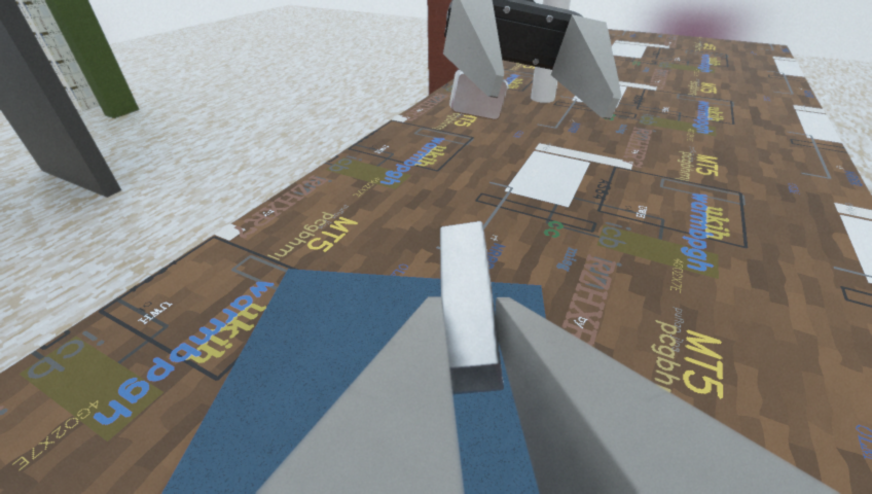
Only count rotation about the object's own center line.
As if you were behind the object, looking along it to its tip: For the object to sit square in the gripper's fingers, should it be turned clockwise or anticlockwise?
Clockwise
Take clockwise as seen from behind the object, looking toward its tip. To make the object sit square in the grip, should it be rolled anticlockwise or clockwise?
Clockwise
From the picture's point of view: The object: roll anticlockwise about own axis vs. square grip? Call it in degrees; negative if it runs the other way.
+12
